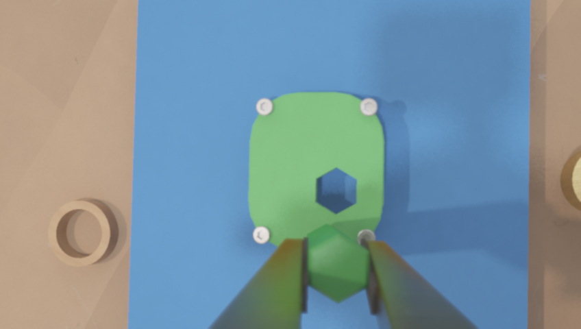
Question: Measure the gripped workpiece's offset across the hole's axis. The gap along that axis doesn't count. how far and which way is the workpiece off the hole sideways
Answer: 2.9 mm left
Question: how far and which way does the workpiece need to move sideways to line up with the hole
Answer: 2.9 mm right
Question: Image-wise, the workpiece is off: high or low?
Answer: Low
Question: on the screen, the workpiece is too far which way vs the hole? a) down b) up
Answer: a
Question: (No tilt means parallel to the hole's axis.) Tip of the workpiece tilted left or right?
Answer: Left
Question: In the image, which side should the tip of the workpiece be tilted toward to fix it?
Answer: Right
